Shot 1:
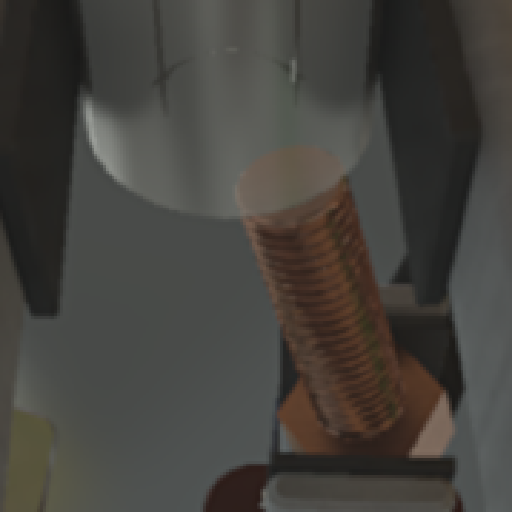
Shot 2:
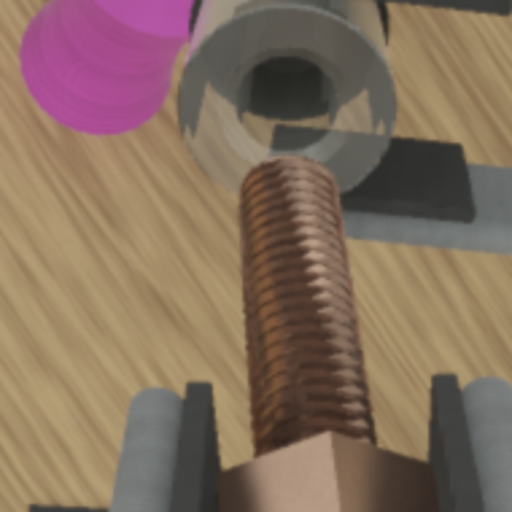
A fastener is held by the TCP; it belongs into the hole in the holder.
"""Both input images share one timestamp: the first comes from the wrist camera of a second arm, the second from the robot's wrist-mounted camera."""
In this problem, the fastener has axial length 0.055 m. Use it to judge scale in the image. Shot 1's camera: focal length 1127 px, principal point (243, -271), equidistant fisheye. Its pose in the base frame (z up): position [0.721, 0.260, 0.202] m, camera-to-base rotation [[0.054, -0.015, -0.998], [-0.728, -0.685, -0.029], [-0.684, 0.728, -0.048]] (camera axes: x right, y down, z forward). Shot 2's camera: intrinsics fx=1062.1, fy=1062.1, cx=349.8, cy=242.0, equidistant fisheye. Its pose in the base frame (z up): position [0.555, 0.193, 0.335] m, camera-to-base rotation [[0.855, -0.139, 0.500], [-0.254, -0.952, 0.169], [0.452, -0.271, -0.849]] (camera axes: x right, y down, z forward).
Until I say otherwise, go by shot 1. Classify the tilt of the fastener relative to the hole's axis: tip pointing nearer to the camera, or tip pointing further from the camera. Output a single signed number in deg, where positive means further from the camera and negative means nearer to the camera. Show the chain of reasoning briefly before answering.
Tip at (289, 182)
50 mm back along its center line: (368, 429)
If it were straight, that would be at (283, 409)
The difference has a component of 27.3 px nearer to the camera
At about 6.29 px/mm, that's 27.3 / 6.29 = 4.3 mm
Its rear end leans asin(4.3 / 50) = 5° that way, so its tip points further from the camera
Answer: +5
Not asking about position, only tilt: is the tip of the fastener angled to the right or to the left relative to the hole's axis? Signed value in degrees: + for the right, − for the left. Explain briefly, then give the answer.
Tip at (289, 182)
50 mm back along its center line: (368, 429)
If it were straight, that would be at (283, 409)
The difference has a component of 84.2 px to the right
At about 7.6 px/mm, that's 84.2 / 7.6 = 11.1 mm
Its rear end leans asin(11.1 / 50) = 13° that way, so its tip points to the left
Answer: -13
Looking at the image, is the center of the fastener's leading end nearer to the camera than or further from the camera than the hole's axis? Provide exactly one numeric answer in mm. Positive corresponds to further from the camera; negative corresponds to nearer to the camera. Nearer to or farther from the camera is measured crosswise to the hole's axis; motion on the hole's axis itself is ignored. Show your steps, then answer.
Shot 1: tip at (289, 182), hole at (229, 110)
Shot 2: tip at (287, 191), hole at (286, 110)
Let g be the gap along the axis, d the offset away from shot 1's camera, and s the offset to the right in shot 1
s ≈ 5.9 mm
In shot 1 it looks 7.7 mm out along the axis: 0.69 g - 0.72 d + 0.03 s = 7.7
In shot 2 it looks 0.4 mm across the axis (right is positive): -1.0 d - 0.02 s = 0.4
Solving: g = 10.4 mm, d = -0.5 mm
Answer: -0.5
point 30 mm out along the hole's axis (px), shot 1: (235, 284)
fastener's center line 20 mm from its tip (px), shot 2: (300, 315)
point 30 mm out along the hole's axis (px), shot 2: (283, 228)
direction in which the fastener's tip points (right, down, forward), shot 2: [-0.11, -0.68, 0.72]
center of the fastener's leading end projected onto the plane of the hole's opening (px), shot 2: (288, 153)
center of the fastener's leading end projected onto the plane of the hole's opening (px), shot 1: (291, 113)
